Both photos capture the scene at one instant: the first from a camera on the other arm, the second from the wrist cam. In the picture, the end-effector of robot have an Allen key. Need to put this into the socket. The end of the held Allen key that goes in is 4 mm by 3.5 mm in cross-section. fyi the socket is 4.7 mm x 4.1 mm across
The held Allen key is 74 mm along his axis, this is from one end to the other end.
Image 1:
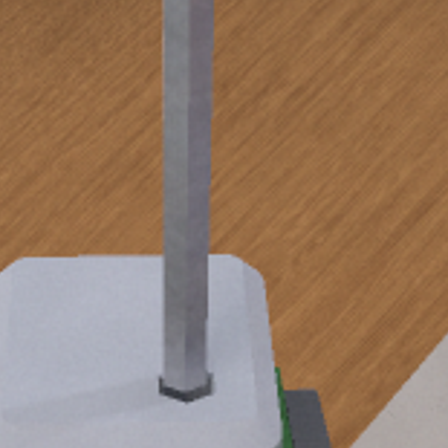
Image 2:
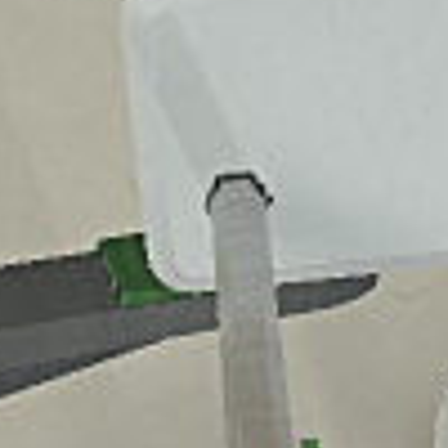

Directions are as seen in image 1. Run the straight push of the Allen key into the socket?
Yes. It's lined up and straight, so push it straight in.
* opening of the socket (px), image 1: [186, 383]
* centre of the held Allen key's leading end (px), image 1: [184, 380]
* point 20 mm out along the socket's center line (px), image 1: [189, 169]
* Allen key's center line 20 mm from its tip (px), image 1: [186, 165]
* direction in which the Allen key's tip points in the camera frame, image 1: [0.02, 0.78, 0.62]
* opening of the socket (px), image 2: [238, 201]
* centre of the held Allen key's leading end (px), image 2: [237, 201]
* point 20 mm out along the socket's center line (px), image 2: [248, 303]
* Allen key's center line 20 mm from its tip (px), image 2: [246, 303]
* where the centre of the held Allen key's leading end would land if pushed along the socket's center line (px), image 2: [237, 199]
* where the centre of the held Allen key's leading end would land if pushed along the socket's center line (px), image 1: [184, 384]

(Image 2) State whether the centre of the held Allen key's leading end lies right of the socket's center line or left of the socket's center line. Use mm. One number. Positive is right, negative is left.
0
